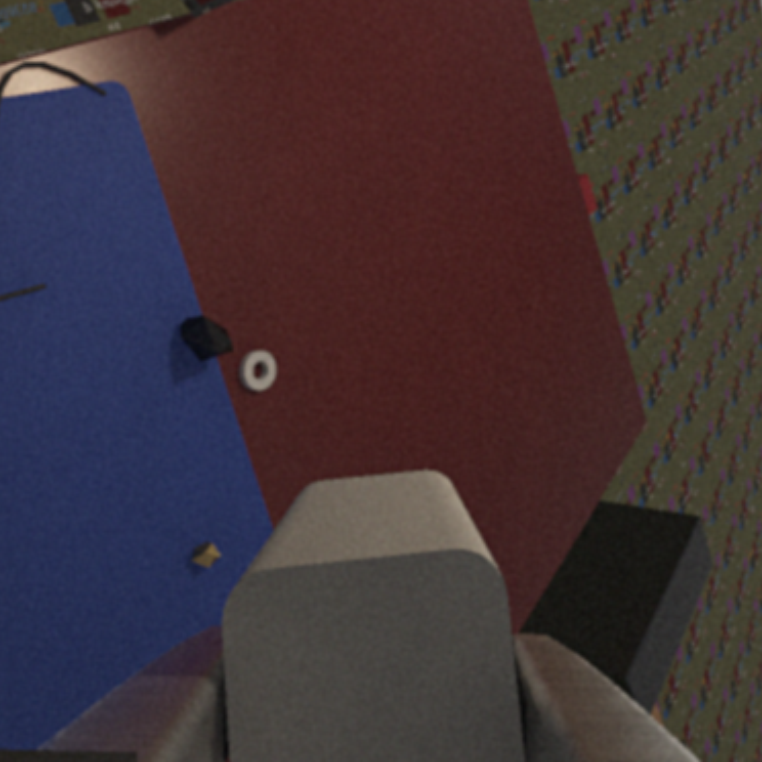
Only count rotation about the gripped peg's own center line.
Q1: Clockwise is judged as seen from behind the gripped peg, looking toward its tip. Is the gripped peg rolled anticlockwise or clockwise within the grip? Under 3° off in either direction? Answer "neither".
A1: anticlockwise
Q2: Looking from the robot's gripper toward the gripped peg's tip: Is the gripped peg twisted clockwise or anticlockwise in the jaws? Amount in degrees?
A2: anticlockwise, 8°
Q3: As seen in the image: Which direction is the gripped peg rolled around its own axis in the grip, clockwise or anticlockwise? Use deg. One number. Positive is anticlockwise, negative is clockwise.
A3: 8
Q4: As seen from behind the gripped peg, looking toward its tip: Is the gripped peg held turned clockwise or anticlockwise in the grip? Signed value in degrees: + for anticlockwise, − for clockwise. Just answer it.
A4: 8
